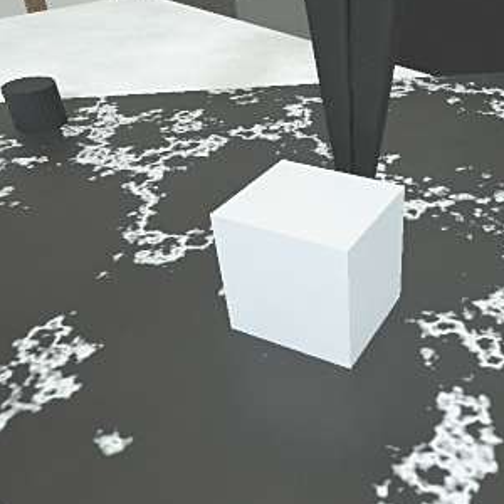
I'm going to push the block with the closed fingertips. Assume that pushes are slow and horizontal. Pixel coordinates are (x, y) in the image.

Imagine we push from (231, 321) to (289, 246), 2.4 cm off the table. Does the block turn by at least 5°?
Yes
